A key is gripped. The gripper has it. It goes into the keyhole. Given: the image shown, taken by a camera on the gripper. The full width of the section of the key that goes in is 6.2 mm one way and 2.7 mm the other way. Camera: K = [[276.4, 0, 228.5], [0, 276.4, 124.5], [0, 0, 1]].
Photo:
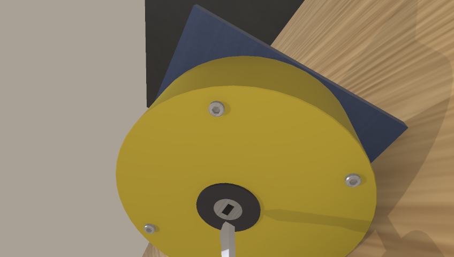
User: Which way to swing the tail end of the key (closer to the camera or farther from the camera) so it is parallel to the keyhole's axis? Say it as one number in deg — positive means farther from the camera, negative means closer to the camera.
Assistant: 7

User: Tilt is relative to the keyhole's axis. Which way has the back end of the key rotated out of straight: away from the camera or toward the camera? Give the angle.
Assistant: Toward the camera, 7°

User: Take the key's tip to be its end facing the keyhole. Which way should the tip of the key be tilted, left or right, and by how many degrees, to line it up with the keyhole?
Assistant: Right, 7 degrees

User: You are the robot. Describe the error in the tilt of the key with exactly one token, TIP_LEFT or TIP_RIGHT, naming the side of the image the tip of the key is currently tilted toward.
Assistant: TIP_LEFT

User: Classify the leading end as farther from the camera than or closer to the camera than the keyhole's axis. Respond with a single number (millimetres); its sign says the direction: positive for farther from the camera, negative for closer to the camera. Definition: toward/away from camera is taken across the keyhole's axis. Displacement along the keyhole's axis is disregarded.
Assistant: -0.9

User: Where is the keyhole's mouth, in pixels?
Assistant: [227, 209]

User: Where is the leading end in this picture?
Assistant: [227, 224]

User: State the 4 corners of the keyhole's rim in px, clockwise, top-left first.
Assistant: [228, 203], [234, 206], [227, 215], [221, 212]

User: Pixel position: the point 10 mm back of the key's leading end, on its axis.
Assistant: [227, 244]

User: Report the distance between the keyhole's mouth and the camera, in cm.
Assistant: 12.2 cm

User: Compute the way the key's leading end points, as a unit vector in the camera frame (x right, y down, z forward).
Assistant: [0.00, -0.41, 0.91]

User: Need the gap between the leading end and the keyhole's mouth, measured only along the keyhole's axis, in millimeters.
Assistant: 8.2

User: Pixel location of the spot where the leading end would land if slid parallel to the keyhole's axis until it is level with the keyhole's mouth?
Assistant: [230, 208]

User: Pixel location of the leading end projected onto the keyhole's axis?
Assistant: [224, 225]

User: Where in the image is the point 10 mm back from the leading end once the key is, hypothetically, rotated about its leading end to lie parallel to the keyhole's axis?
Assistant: [223, 246]

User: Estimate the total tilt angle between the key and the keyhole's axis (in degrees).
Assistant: 10
